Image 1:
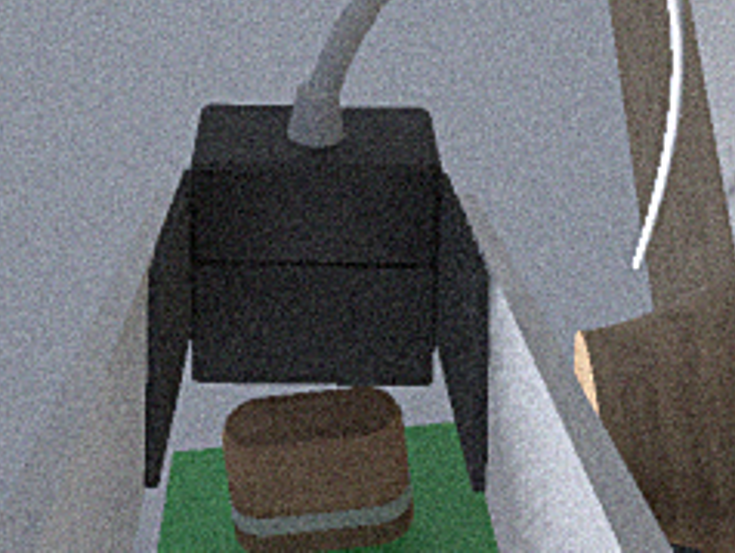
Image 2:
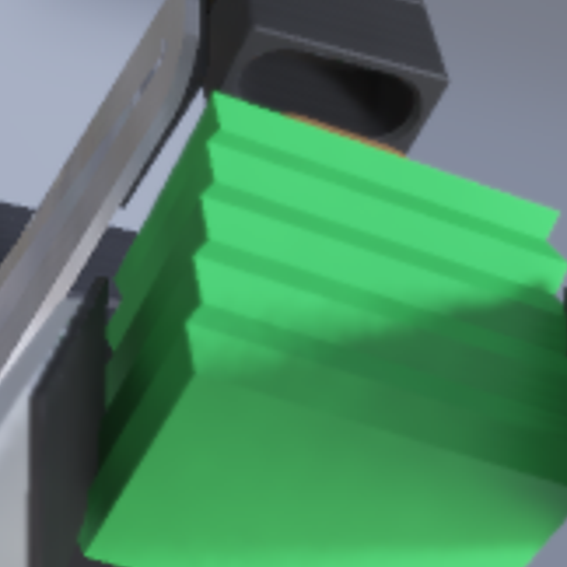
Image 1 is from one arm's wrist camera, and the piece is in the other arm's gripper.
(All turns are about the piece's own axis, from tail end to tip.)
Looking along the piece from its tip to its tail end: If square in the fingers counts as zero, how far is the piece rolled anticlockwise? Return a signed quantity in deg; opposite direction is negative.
23

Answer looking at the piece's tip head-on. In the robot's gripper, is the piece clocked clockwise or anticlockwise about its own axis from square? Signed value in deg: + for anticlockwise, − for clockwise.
23
